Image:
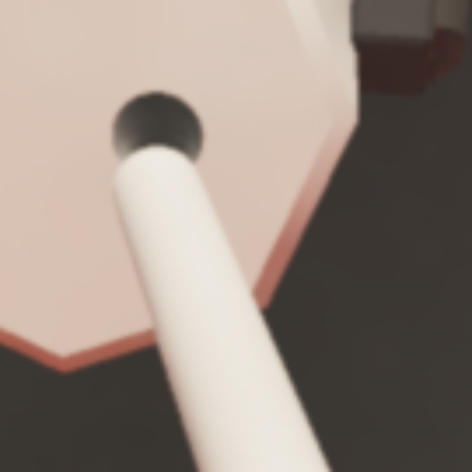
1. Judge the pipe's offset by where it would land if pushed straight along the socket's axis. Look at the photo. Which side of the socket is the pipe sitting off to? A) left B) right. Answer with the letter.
B

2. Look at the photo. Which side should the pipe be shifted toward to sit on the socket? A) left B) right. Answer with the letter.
A

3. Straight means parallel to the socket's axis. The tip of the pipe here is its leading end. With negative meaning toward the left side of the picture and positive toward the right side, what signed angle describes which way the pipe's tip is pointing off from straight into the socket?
-9°

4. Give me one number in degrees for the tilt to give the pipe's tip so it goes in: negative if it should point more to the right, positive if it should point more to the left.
-9°

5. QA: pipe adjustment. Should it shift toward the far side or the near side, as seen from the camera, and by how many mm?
Near side, 1.8 mm
